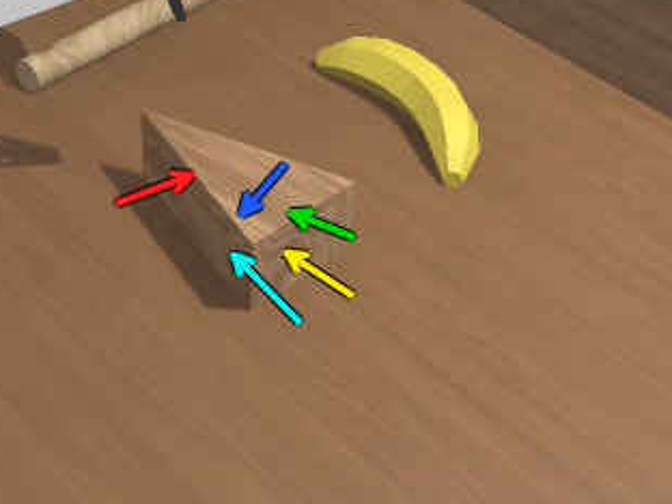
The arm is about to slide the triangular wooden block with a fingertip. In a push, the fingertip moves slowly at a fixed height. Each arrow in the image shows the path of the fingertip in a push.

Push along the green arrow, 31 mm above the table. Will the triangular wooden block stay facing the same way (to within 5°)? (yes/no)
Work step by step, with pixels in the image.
The push goes from (352, 236) to (292, 213).
In the image, it goes mostly left.
The center of mass is at (246, 209). Projected to the push's height, it's at (247, 194).
The push's line passes through the center of mass.
Pushing left, through the center of mass, slides it with almost no turn.
Answer: yes
